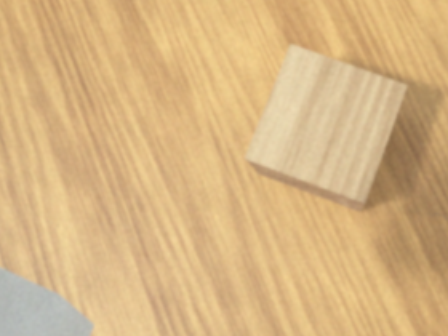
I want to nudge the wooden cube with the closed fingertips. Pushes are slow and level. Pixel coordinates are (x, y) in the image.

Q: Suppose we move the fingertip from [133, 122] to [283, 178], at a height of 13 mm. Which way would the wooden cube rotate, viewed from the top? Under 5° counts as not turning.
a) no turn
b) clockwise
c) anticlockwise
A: c
